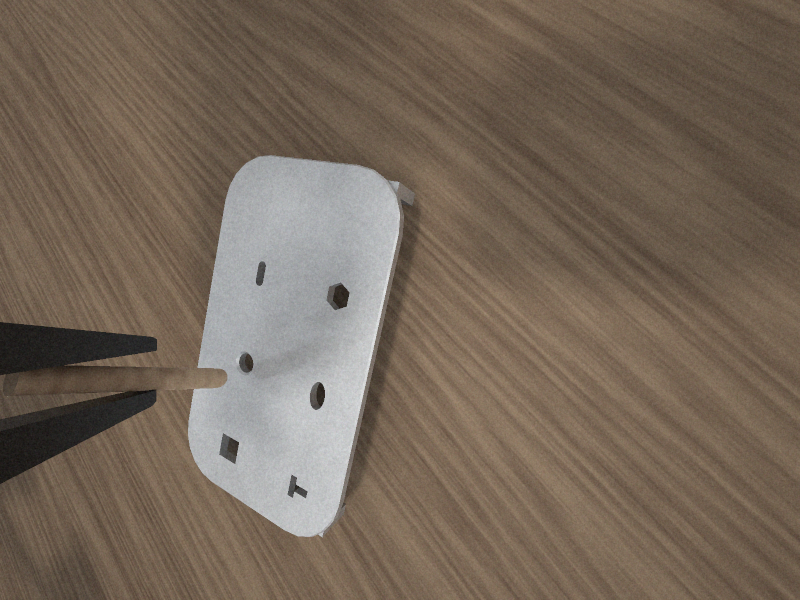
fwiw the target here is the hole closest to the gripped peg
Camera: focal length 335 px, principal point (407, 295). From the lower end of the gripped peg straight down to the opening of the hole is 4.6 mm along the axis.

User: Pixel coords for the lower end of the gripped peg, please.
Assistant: (225, 378)

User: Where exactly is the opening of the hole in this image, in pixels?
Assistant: (244, 363)

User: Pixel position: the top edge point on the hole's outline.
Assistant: (242, 353)

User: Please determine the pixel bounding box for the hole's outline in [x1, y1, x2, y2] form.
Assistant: [237, 353, 251, 373]

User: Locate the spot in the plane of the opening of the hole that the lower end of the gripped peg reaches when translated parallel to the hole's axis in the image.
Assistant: (240, 374)

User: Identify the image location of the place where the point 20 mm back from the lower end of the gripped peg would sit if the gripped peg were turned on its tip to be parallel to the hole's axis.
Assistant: (132, 402)

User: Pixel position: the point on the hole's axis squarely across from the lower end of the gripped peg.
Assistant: (228, 366)

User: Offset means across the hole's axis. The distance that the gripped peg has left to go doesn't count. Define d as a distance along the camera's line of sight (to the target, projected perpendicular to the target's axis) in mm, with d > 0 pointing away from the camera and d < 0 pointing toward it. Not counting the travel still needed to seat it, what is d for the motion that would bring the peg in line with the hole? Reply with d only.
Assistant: -2

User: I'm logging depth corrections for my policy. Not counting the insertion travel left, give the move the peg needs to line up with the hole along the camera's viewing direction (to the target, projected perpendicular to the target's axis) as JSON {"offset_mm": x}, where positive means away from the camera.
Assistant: {"offset_mm": -2}

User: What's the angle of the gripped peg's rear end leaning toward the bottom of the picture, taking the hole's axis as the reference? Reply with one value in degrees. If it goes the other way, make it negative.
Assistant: -12

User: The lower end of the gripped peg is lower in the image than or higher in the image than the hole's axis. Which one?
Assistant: lower

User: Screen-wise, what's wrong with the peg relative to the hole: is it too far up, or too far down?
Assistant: It's too far down on the screen.
